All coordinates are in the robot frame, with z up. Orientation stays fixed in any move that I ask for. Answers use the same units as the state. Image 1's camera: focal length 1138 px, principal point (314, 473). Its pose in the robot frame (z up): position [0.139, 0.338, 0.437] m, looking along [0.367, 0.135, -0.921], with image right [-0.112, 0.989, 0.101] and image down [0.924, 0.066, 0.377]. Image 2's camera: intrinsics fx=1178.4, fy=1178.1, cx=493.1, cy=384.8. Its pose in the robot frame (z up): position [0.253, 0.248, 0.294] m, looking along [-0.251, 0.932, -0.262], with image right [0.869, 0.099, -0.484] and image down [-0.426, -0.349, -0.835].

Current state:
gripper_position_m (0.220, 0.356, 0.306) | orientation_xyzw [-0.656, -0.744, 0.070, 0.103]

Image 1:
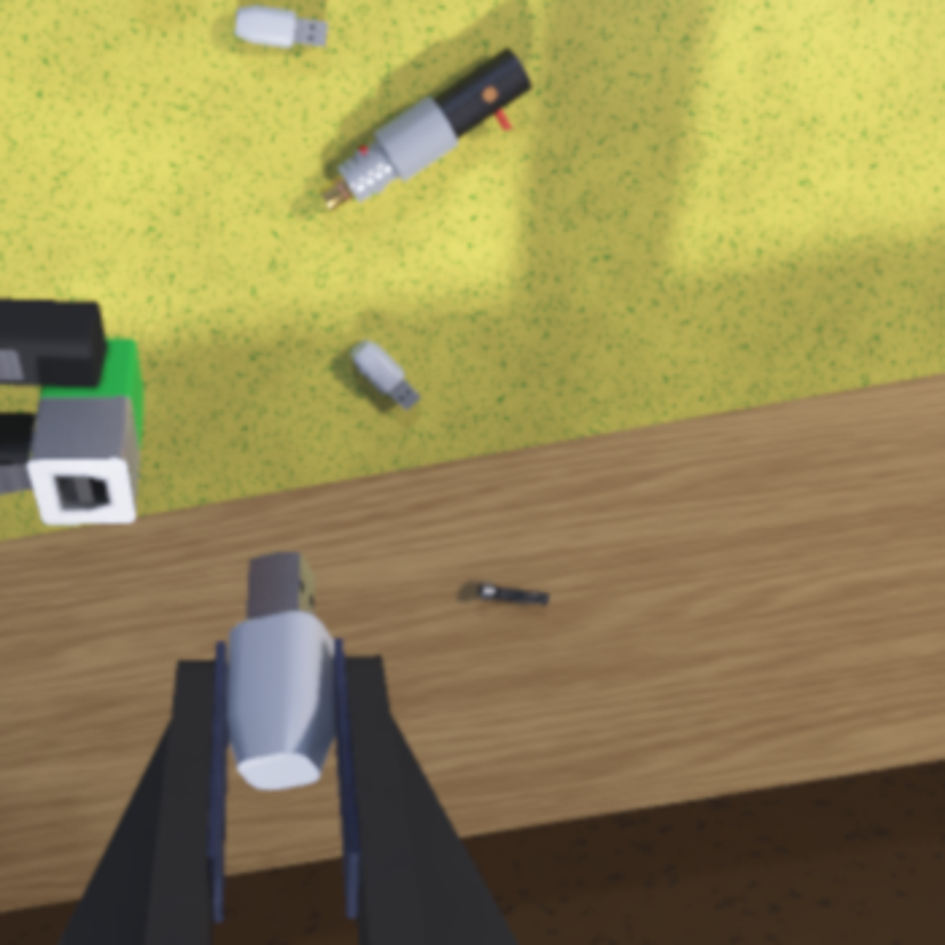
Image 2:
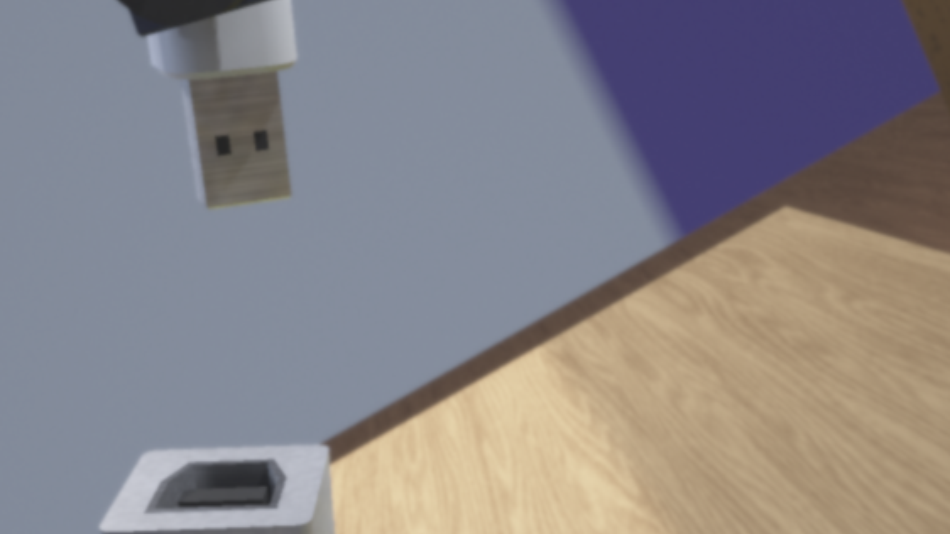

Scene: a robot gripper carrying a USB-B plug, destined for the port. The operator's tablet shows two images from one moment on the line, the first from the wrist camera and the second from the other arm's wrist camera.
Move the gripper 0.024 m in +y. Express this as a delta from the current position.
(0.000, 0.024, 0.000)
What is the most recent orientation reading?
[-0.656, -0.744, 0.070, 0.103]
